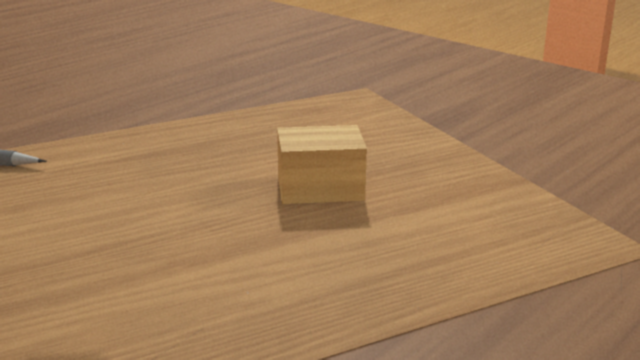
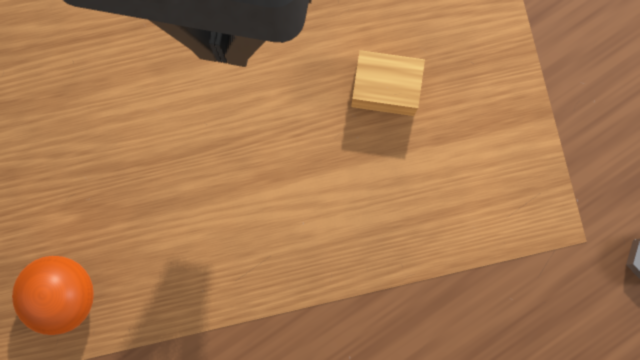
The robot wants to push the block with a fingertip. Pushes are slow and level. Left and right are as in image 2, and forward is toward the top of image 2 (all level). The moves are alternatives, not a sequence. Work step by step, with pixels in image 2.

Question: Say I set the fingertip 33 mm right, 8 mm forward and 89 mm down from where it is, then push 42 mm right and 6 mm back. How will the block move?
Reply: Center of mass: (387, 83)
Path: (300, 70) to (375, 80)
The line of the push goes through the center of mass.
That leaves almost no lever to turn it.
Answer: It slides along with almost no turn.

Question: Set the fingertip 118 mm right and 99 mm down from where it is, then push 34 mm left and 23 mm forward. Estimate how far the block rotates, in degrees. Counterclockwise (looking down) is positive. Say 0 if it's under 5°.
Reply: Center of mass: (387, 83)
Path: (449, 86) to (389, 48)
Looking along the push, its line passes 20 mm right of the center of mass.
Pushing on the right turns it counterclockwise.
Answer: 52

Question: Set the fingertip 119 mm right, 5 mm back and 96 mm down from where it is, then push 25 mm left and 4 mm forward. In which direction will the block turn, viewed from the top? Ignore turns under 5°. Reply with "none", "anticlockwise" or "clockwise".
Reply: Center of mass: (387, 83)
Path: (451, 94) to (407, 87)
The line of the push goes through the center of mass.
That leaves almost no lever to turn it.
Answer: none

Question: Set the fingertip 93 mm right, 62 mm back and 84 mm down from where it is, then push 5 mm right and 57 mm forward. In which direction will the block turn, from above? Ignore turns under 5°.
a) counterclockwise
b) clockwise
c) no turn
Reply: Center of mass: (387, 83)
Path: (408, 192) to (417, 89)
Looking along the push, its line passes 16 mm right of the center of mass.
Pushing on the right turns it counterclockwise.
Answer: a

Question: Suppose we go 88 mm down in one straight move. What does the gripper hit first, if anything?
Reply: Path of the gripper's tip: (226, 44) to (241, 83)
Height above the table: 105 mm to 17 mm
Nothing is in the way.
Answer: Nothing

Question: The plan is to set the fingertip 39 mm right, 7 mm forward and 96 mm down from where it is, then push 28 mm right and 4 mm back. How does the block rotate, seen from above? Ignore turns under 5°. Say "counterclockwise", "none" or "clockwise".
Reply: Center of mass: (387, 83)
Path: (311, 74) to (360, 81)
The line of the push goes through the center of mass.
That leaves almost no lever to turn it.
Answer: none

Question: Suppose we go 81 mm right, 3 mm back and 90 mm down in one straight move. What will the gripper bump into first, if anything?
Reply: Path of the gripper's tip: (226, 44) to (385, 89)
Height above the table: 105 mm to 14 mm
After 108 mm, a finger hits the block at (364, 100).
Answer: The block

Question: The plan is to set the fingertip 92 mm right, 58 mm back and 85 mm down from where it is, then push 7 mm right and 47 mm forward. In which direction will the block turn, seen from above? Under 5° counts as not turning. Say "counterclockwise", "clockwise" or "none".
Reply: Center of mass: (387, 83)
Path: (406, 184) to (418, 101)
Looking along the push, its line passes 18 mm right of the center of mass.
Pushing on the right turns it counterclockwise.
Answer: counterclockwise
